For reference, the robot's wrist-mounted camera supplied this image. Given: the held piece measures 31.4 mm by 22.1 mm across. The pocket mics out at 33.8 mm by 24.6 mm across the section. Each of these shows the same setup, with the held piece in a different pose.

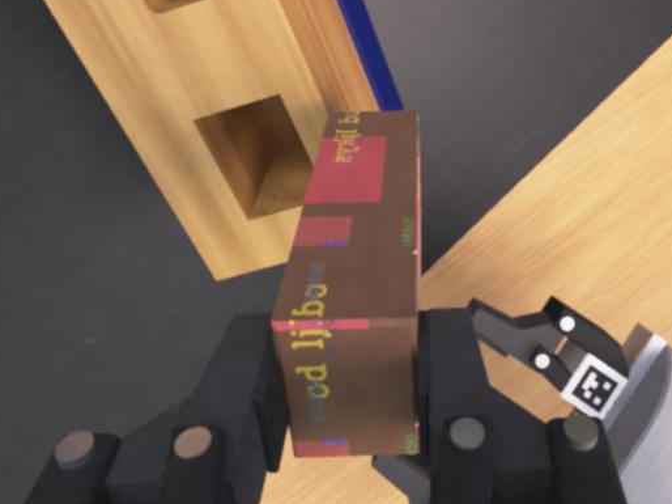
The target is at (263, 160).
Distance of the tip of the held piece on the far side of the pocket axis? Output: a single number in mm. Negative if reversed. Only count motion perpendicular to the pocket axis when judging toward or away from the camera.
-12.1

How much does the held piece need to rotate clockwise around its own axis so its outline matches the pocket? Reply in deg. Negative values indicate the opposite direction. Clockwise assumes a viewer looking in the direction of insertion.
-17

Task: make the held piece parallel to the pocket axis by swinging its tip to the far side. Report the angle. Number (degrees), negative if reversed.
0

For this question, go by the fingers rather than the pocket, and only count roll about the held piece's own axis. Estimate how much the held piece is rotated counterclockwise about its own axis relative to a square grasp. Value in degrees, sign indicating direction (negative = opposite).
0

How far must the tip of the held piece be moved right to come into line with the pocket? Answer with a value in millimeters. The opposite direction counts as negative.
-29.2

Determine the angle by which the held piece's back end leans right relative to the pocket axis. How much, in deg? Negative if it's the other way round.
0

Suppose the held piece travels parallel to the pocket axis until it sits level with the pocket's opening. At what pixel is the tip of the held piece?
(378, 150)

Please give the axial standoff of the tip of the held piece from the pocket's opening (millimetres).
7.1 mm

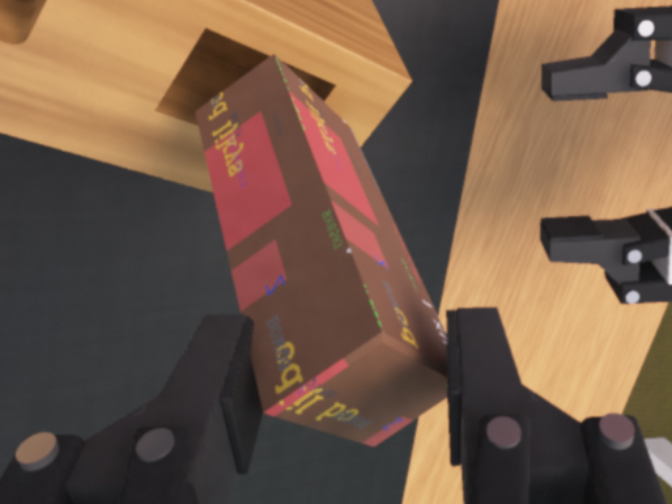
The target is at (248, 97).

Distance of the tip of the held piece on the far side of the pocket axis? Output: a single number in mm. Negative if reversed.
4.7

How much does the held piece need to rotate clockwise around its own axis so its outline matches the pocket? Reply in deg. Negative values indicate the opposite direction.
-22

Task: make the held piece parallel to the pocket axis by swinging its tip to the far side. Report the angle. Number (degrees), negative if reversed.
3

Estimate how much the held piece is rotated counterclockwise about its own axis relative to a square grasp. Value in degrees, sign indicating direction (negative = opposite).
28

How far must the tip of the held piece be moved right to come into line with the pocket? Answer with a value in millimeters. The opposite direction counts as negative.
-5.5

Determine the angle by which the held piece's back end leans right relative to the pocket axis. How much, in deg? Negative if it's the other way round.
4

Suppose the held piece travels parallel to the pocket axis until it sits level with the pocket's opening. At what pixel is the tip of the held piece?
(275, 108)

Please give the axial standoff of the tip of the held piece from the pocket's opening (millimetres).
3.5 mm

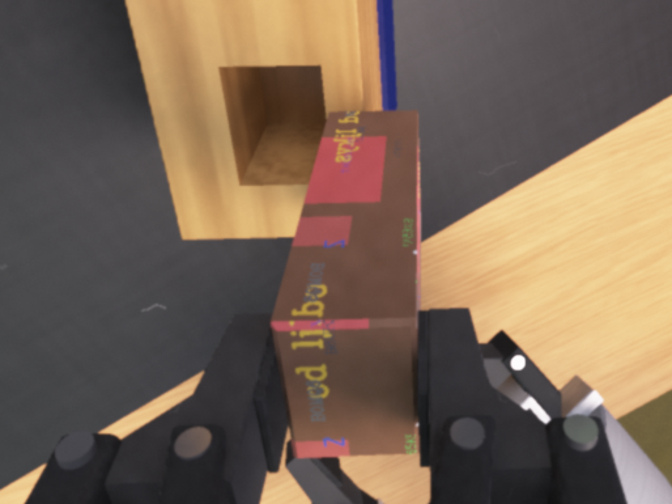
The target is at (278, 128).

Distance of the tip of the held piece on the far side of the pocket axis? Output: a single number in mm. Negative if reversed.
3.1

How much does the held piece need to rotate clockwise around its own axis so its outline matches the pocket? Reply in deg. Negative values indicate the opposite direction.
0

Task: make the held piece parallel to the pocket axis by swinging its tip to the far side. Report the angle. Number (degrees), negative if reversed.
0

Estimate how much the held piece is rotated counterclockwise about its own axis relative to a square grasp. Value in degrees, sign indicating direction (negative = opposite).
0

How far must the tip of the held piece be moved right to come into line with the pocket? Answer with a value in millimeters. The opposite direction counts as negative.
-26.4

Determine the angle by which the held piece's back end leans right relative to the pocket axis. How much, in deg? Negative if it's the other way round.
0

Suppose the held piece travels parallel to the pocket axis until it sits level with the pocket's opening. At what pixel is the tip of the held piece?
(377, 163)

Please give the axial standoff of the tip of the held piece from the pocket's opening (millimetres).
0.2 mm

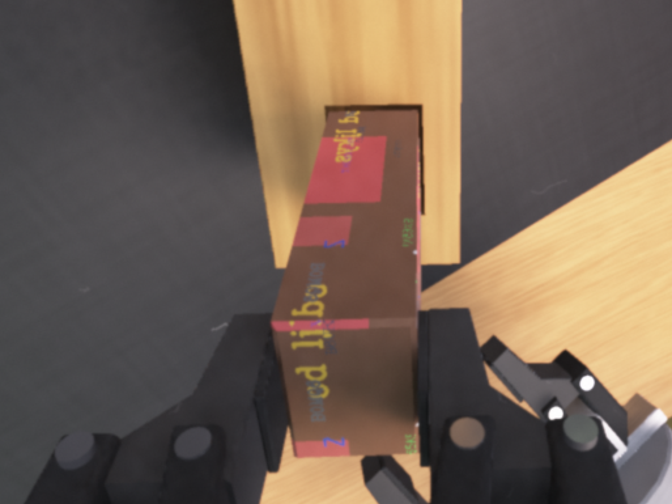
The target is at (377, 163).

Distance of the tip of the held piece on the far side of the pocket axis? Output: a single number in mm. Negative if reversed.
0.0

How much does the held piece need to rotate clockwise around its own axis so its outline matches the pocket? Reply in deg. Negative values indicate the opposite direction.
0

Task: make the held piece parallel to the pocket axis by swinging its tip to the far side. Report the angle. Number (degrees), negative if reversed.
0

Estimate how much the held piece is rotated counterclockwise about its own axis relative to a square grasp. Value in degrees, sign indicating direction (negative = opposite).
0

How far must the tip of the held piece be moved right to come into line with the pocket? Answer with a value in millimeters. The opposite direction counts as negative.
0.0

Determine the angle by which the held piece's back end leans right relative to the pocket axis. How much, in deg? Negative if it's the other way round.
0

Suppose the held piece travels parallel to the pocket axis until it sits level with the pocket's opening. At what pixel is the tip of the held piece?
(377, 163)

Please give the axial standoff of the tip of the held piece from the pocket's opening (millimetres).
0.2 mm

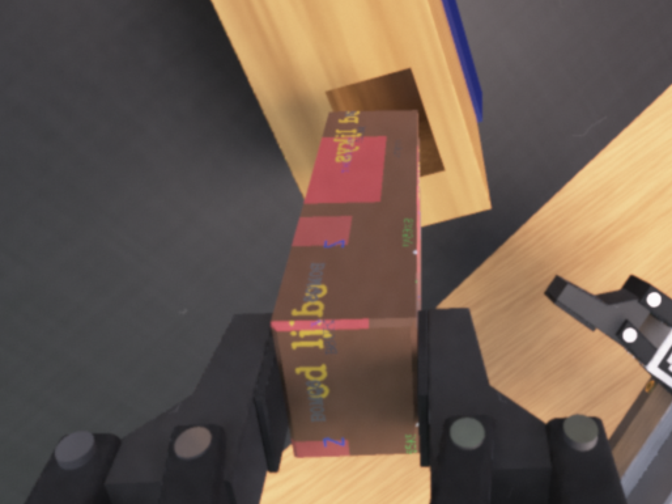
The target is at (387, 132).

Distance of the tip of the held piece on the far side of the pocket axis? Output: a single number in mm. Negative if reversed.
1.0

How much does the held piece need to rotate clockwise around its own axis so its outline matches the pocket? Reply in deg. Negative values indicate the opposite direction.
-16

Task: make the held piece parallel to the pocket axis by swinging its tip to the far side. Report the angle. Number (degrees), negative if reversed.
0

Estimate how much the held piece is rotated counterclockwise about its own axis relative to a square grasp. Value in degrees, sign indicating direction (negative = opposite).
0

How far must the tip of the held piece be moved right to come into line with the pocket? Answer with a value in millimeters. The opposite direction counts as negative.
1.9

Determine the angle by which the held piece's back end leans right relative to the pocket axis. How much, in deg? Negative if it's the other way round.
0

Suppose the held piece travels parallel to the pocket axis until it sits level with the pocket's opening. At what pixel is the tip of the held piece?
(380, 135)

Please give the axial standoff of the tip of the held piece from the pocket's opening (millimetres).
15.9 mm

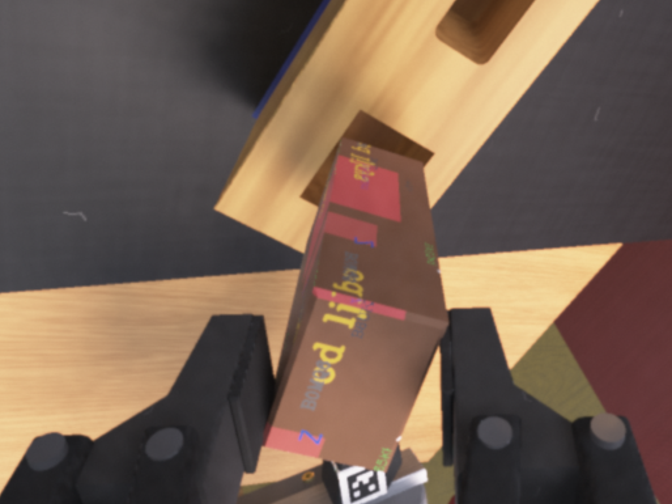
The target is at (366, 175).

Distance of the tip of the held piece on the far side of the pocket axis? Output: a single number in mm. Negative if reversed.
0.2

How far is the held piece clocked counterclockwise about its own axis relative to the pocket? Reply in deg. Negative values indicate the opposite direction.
14

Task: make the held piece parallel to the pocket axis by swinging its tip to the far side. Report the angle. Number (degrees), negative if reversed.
-10

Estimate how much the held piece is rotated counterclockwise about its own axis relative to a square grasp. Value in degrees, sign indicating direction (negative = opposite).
-21

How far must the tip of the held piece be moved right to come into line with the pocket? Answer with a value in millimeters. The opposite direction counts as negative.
-0.4

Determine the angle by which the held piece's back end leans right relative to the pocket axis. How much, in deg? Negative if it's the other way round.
2

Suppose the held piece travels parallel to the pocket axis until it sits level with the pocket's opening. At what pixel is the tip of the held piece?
(367, 176)

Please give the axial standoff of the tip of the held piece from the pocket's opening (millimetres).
12.8 mm

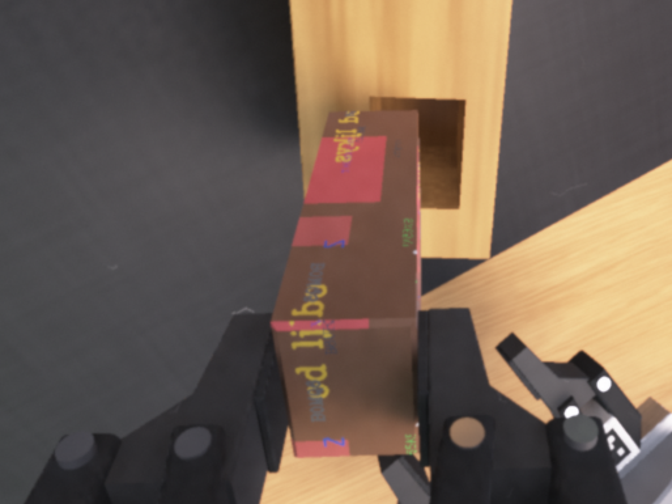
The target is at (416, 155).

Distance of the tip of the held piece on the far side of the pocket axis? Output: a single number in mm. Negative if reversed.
1.7

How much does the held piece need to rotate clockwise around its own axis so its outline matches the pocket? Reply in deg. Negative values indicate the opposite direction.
2

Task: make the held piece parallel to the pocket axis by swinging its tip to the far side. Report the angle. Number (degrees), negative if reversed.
0

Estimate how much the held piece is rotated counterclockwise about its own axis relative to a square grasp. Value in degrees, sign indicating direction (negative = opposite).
0

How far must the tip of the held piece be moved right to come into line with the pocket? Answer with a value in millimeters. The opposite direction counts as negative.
10.1

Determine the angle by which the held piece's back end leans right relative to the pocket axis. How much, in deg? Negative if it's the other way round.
1

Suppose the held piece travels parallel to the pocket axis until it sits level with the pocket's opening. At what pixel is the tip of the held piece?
(378, 157)

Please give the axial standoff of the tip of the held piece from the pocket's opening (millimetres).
3.3 mm

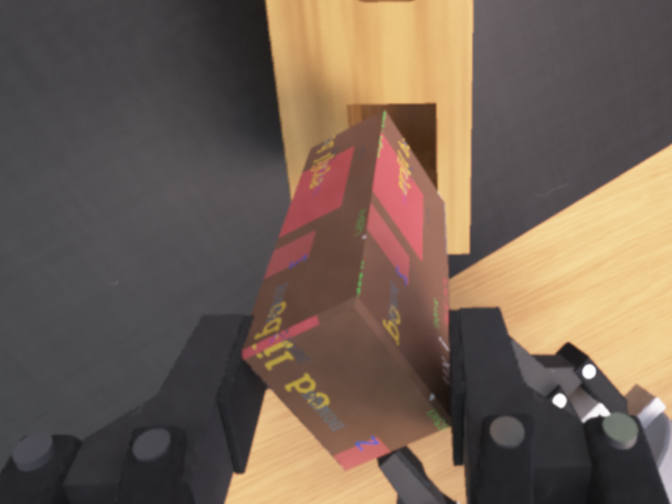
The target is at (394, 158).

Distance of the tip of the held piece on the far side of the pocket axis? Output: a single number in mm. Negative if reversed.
-2.1

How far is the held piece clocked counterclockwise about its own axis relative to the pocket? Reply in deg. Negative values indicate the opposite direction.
29

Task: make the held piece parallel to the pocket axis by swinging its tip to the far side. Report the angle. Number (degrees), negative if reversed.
-1

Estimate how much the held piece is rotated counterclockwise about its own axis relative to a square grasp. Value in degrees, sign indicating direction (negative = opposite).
29

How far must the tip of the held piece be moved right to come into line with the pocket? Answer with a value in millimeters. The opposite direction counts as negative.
3.6

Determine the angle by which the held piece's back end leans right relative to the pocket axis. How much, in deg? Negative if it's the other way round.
-1

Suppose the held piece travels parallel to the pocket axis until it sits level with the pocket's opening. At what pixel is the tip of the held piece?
(382, 150)

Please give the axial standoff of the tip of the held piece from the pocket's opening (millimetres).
13.7 mm
